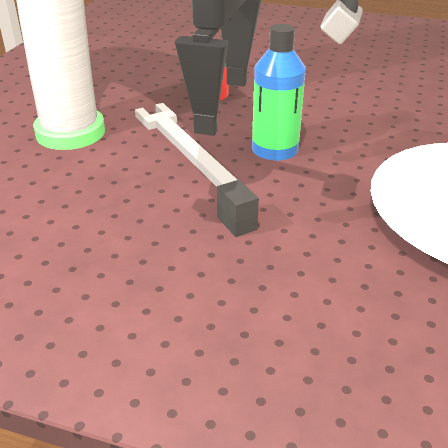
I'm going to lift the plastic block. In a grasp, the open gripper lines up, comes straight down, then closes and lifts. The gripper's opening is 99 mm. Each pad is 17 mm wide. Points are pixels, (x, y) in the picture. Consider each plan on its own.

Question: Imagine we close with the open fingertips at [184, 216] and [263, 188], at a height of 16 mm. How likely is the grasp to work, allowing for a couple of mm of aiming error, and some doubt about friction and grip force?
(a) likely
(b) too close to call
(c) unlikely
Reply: a

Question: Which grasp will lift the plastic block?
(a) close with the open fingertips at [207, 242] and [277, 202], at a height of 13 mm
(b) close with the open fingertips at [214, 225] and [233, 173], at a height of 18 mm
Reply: (a)

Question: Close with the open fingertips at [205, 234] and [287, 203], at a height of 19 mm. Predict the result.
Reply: It's held firmly, and lifts cleanly.

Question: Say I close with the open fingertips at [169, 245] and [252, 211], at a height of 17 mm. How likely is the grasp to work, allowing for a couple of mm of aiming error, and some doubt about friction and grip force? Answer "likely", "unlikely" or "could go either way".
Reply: could go either way

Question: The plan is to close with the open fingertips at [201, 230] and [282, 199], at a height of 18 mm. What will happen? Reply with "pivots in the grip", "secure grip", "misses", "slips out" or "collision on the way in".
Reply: secure grip

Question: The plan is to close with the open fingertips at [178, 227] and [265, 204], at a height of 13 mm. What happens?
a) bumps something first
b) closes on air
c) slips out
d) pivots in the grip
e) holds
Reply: e
